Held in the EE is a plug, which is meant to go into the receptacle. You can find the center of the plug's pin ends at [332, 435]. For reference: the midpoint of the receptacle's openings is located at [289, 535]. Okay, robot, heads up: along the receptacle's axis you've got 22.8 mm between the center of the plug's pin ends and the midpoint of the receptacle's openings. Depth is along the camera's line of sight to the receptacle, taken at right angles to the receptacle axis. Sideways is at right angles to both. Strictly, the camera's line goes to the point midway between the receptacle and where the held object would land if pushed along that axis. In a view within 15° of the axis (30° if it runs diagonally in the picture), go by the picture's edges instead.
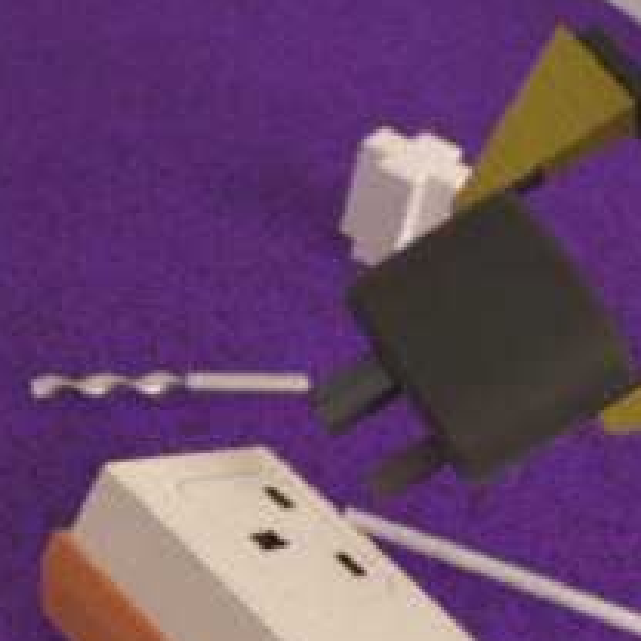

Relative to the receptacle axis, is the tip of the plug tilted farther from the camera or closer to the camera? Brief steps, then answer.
If it were straight, the plug would be seen about 70° from end-on
It's seen about 85° from end-on
Its rear end leans 85 - 70 = 15° farther from the camera, so its tip points closer to the camera
Answer: closer

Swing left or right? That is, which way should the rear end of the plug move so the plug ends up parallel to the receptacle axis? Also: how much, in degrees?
left, 25 degrees
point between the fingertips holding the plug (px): [525, 316]
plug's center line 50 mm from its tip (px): [545, 303]
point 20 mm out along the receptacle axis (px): [338, 459]
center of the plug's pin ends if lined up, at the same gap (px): [345, 448]
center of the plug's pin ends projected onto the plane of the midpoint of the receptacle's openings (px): [278, 523]
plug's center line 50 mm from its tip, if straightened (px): [464, 221]
